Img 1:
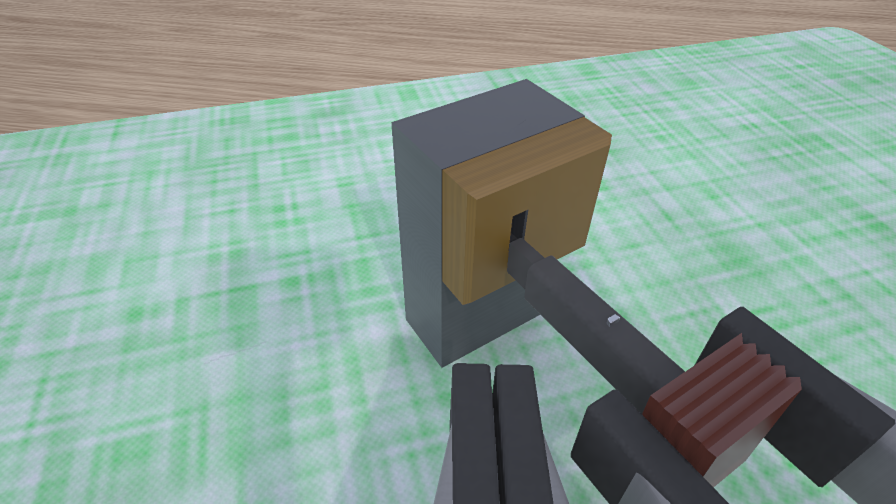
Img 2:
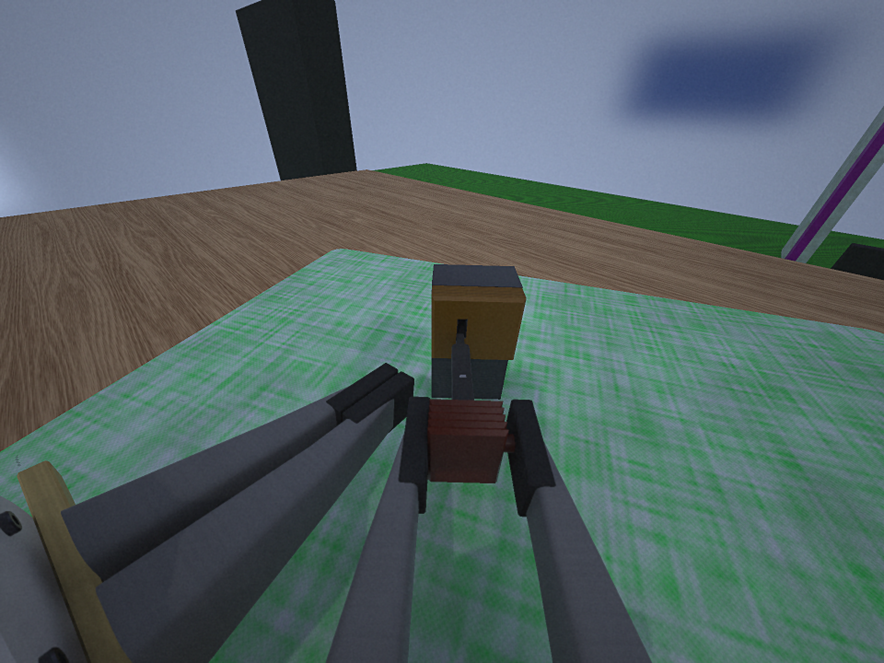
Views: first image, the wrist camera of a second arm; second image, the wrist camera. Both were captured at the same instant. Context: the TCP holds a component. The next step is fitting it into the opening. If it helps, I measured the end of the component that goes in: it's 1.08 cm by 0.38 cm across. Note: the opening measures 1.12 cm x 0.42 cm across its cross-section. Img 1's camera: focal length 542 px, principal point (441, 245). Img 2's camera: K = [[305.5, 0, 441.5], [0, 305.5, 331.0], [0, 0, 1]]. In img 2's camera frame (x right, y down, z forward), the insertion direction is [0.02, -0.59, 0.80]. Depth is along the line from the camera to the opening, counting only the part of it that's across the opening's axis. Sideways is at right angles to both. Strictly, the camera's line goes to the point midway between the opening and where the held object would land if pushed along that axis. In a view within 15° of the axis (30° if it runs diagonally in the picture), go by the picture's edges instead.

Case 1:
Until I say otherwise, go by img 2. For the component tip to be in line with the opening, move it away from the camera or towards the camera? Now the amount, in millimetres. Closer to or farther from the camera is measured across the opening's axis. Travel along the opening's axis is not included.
Towards, 8 mm

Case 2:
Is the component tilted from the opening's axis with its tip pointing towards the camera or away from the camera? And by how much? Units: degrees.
Away, 2°

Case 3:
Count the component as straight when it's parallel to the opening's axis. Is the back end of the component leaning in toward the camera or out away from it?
toward
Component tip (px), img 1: (513, 254)
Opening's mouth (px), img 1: (518, 230)
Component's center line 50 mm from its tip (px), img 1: (661, 392)
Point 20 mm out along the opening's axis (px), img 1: (571, 279)
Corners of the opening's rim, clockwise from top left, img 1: (513, 217), (527, 211), (522, 243), (509, 249)
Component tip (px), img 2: (459, 341)
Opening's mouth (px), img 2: (461, 328)
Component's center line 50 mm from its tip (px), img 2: (463, 419)
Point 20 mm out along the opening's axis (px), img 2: (463, 355)
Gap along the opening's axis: 0 mm
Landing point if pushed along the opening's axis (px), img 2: (459, 341)
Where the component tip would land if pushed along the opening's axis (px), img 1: (513, 253)
